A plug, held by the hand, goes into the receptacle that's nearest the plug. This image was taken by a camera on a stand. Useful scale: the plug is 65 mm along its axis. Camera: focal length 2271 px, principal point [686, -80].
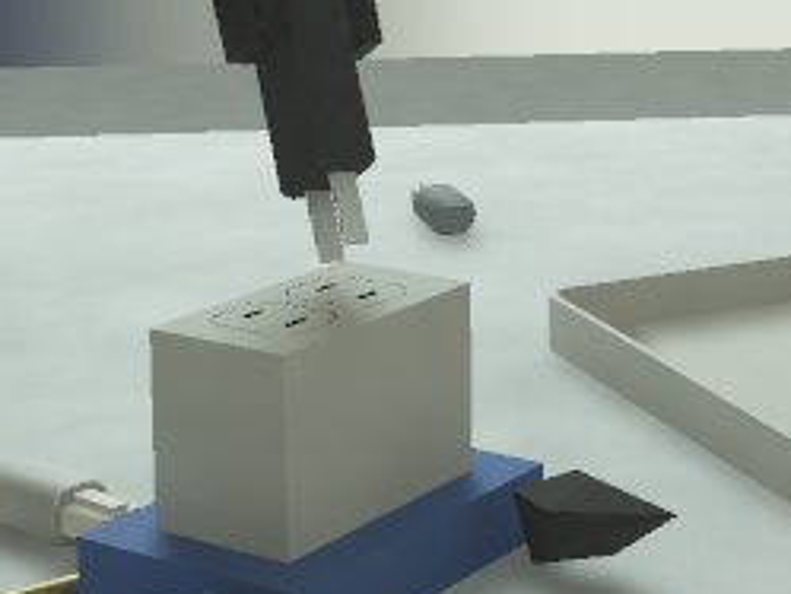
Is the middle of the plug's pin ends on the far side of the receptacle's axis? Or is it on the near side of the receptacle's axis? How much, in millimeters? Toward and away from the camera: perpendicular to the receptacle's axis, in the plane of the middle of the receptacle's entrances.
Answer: Can't tell exactly from this view: probably between 0.0 mm and 12.0 mm to the far side. A closer look or another angle would help.
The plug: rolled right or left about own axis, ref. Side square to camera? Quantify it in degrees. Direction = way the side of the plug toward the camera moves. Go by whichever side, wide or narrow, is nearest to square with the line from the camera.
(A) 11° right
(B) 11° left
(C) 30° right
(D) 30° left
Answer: C
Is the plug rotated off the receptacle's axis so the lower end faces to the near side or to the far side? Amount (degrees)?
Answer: Near side, 29°
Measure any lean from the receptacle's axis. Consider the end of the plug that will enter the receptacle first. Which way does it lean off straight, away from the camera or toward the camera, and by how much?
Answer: Toward the camera, 29°
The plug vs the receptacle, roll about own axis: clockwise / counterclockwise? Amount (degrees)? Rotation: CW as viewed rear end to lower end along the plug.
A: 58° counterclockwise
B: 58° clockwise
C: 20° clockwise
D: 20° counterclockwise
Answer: C
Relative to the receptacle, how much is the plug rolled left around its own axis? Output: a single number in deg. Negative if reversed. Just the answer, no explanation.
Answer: 20
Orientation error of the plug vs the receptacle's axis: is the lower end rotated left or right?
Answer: Right
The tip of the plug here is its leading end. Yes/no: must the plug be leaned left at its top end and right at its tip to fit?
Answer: no
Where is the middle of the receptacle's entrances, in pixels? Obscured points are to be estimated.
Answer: [346, 291]
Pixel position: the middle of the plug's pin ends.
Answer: [344, 253]
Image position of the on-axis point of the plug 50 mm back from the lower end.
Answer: [303, 57]
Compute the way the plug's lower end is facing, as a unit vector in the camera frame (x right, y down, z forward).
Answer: [0.25, 0.90, -0.35]
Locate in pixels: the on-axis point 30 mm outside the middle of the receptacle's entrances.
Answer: [344, 165]
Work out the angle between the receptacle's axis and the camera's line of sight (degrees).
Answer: 74°
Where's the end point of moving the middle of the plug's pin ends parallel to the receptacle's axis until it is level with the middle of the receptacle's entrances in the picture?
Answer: [345, 287]
